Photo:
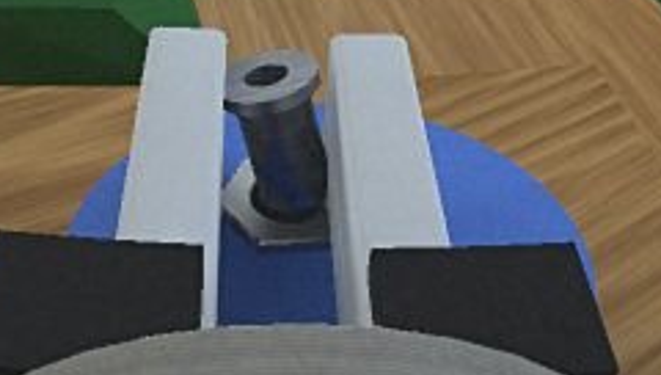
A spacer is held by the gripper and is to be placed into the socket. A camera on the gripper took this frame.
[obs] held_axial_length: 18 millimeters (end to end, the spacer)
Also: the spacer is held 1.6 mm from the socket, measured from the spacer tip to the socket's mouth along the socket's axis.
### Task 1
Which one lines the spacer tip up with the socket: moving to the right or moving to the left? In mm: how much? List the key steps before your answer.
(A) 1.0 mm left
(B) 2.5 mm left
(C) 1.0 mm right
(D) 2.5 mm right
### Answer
Tip at x=296, y=189, socket at x=288, y=196
Gap along the axis ≈ 1.6 mm
Pushed straight in, it lands at x=296, y=197
Its miss has a component of 7.7 px to the right
Scale that way ≈ 7.41 px/mm
Offset = 7.7 / 7.41 = 1.0 mm
=> A
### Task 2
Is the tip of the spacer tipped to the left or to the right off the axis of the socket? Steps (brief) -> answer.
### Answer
Tip at x=296, y=189
10 mm back along its center line: x=280, y=128
If it were straight, that would be at x=300, y=131
The difference has a component of 20.8 px to the left
At about 7.72 px/mm, that's 20.8 / 7.72 = 2.7 mm
Its tail end leans asin(2.7 / 10) = 16° that way, so its tip points to the right
=> Right
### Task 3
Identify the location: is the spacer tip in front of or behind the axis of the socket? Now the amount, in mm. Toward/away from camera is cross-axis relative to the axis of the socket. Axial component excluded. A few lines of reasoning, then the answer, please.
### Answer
Tip at x=296, y=189, socket at x=288, y=196
Gap along the axis ≈ 1.6 mm
Pushed straight in, it lands at x=296, y=197
Its miss has a component of 1.1 px toward the viewer
Scale that way ≈ 4.79 px/mm
Offset = 1.1 / 4.79 = 0.2 mm
=> 0.2 mm in front
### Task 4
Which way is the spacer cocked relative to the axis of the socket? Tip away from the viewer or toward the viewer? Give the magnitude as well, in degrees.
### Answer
6° toward
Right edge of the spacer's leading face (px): x=333, y=183
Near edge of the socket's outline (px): x=286, y=221
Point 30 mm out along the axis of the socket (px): x=300, y=10
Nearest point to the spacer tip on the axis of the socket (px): x=289, y=187
